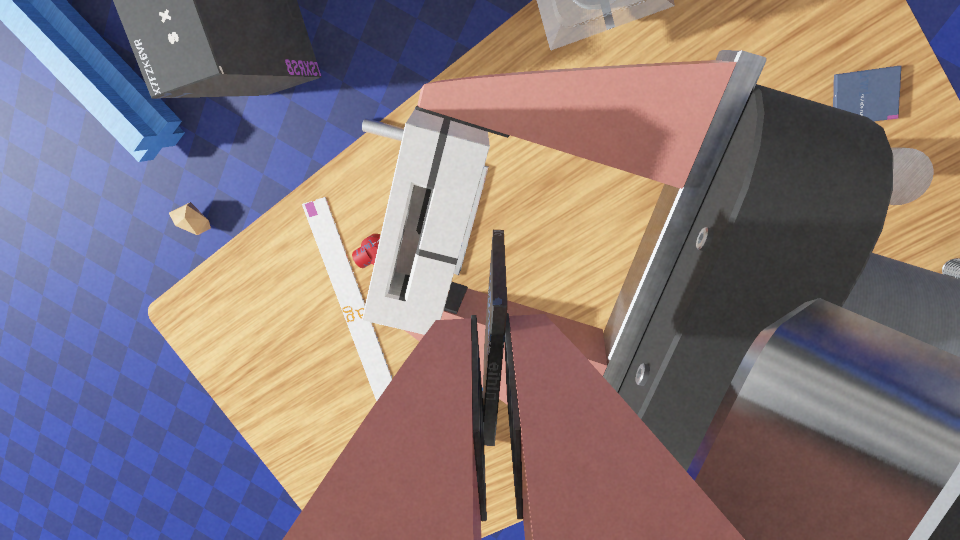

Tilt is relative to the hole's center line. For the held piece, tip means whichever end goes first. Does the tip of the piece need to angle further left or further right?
Further left
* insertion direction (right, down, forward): [-0.01, -0.40, 0.92]
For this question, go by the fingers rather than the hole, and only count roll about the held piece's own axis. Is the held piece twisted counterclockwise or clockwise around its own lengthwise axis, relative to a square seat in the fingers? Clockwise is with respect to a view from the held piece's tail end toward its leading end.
clockwise
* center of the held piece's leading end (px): (493, 287)
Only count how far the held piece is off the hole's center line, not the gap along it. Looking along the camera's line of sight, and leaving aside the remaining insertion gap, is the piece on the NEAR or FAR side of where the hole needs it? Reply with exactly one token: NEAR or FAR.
FAR
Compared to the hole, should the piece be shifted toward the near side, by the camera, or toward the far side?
Toward the near side, 2.0 mm.
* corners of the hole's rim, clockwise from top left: (413, 185), (431, 190), (404, 298), (387, 294)
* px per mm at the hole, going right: 4.7
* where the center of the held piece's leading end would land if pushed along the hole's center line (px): (491, 261)
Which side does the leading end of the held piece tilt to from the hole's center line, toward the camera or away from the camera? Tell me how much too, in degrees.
0 degrees
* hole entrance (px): (408, 244)
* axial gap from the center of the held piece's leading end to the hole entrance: 13.4 mm
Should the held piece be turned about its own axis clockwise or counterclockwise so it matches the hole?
clockwise
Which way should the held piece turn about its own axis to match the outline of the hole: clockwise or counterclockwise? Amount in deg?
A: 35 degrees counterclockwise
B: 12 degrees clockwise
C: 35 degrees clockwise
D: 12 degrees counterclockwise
B
